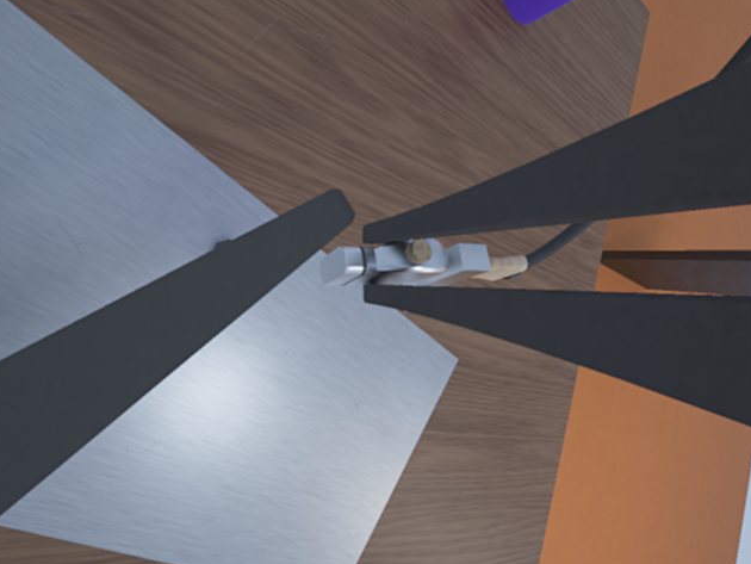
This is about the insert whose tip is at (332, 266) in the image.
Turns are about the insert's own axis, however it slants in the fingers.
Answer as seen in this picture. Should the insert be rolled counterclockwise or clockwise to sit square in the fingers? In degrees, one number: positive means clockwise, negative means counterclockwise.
+15
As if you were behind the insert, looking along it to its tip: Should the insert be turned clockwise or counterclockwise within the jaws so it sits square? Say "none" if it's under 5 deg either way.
counterclockwise
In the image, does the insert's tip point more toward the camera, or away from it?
toward
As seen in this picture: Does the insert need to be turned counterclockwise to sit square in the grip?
no
